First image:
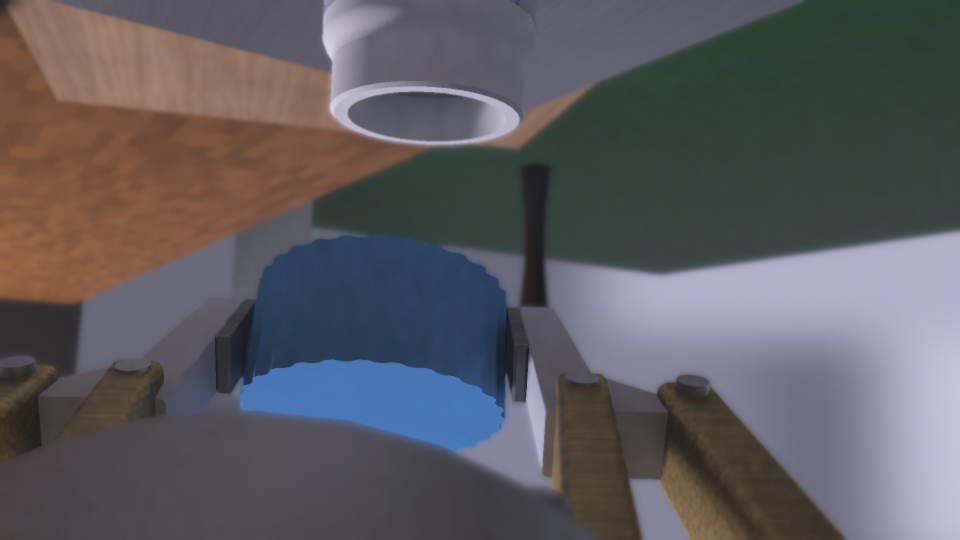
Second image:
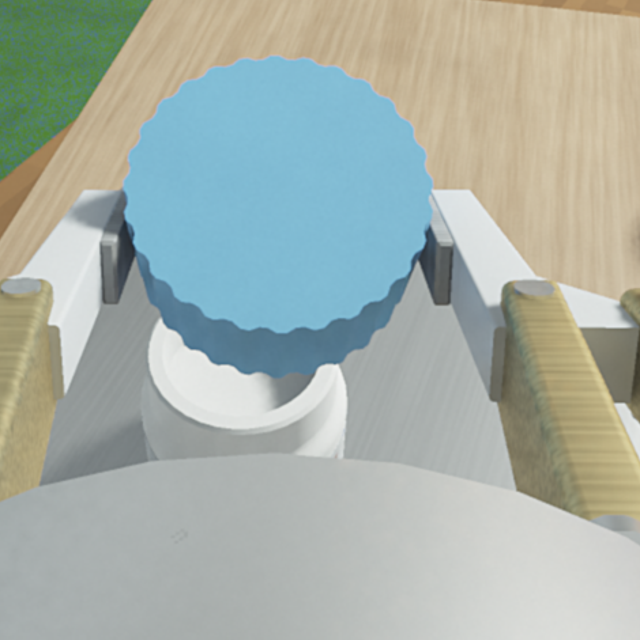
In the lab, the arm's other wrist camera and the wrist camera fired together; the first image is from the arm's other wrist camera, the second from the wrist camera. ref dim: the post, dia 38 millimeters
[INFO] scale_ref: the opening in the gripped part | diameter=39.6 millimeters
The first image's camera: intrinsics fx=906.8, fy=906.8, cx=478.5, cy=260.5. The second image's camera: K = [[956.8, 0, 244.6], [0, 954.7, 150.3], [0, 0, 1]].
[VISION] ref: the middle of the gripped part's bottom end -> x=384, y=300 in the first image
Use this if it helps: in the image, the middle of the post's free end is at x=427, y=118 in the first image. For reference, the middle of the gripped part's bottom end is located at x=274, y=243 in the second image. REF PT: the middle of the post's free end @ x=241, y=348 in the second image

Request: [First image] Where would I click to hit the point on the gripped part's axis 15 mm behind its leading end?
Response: x=376, y=376
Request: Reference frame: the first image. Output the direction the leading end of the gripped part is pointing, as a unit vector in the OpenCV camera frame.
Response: [0.04, -0.86, 0.51]
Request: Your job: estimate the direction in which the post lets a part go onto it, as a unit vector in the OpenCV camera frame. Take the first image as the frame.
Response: [0.03, -0.99, 0.16]
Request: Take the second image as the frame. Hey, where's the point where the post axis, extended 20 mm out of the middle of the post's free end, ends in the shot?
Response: x=239, y=279
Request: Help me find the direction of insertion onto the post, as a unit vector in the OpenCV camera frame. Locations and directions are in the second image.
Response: [0.02, 0.77, 0.64]
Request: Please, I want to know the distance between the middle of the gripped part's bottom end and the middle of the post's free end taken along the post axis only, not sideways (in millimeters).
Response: 37
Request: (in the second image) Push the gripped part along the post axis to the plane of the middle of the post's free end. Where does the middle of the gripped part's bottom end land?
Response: x=274, y=381
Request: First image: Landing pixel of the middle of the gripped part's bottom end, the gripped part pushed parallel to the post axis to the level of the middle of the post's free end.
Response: x=392, y=104
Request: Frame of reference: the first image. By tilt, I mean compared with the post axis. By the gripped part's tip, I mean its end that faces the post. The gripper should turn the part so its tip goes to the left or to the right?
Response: So the tip goes to the left.
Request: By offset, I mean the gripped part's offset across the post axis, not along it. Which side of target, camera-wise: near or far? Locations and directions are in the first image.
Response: Near.
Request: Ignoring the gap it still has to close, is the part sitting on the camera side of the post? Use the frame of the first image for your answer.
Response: Yes
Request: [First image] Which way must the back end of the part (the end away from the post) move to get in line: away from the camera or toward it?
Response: Away from the camera
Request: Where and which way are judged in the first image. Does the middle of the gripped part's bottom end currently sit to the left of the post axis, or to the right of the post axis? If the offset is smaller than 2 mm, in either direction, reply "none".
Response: Left
